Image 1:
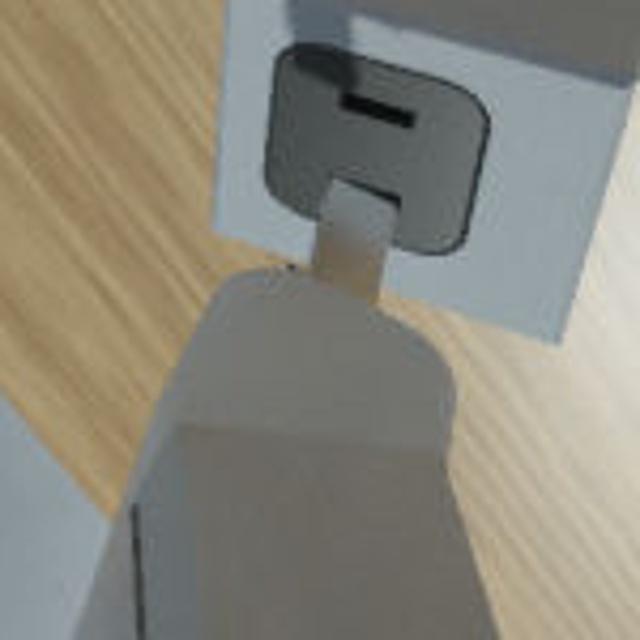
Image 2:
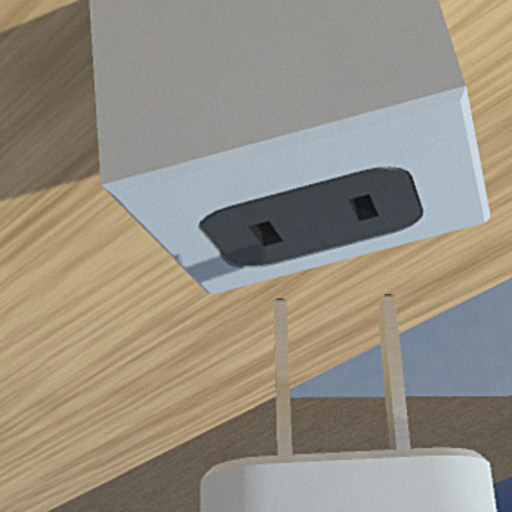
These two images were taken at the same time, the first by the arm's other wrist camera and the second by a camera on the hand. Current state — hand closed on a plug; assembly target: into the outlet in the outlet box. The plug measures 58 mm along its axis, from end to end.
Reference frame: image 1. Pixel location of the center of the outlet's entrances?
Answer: (370, 152)
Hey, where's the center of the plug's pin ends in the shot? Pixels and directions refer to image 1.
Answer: (337, 236)
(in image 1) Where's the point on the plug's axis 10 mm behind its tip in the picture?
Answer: (316, 323)
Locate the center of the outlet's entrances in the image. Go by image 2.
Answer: (314, 221)
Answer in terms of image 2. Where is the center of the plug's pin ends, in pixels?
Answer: (332, 304)
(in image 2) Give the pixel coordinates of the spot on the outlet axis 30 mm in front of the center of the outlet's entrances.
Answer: (366, 482)
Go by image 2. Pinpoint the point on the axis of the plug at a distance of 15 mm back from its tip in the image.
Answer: (341, 439)
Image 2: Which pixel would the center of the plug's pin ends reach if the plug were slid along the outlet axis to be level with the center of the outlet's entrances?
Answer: (317, 223)
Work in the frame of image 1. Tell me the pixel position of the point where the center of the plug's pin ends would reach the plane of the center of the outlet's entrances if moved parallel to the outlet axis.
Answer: (361, 150)
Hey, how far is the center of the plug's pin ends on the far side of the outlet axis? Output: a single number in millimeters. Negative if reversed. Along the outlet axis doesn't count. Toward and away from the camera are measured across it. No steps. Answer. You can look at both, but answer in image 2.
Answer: +0.9
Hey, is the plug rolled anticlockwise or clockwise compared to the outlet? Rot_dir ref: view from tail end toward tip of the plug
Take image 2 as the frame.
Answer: clockwise
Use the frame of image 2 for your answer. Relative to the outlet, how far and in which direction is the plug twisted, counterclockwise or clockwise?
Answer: It's twisted 14° clockwise.
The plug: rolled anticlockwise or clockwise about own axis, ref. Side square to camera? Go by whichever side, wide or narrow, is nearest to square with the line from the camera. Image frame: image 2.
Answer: clockwise
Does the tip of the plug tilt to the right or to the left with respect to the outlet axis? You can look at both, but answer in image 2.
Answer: right
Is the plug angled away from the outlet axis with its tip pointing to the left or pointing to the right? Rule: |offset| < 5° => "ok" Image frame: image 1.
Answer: ok
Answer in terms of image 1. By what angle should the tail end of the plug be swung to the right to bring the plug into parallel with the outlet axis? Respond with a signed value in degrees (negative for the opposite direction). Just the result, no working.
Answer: -1
